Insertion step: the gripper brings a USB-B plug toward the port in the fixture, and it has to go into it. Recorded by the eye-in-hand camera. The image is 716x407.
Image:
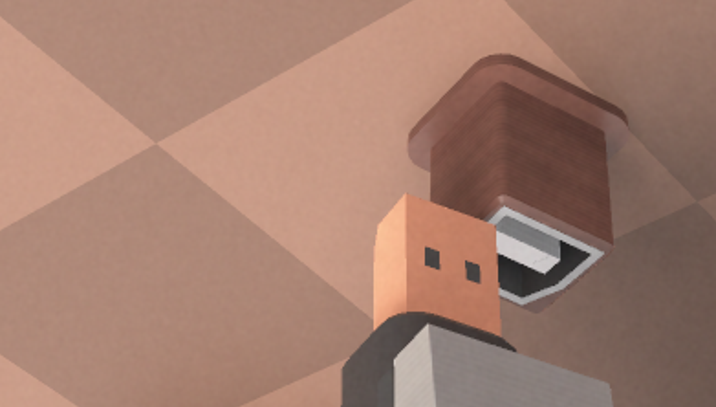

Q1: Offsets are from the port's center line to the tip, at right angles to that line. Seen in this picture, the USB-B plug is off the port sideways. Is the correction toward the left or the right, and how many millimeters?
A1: Toward the right, 7 mm
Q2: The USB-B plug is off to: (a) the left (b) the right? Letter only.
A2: a
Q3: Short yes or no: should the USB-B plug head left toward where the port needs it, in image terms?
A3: No
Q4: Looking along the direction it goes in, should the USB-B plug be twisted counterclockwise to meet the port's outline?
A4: No.
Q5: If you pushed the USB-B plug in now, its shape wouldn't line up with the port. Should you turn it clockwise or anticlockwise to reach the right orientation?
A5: Turn it clockwise.
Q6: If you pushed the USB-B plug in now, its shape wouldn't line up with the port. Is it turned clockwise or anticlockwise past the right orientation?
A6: It's turned anticlockwise past it.
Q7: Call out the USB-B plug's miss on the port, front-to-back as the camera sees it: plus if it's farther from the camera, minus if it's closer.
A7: -5 mm
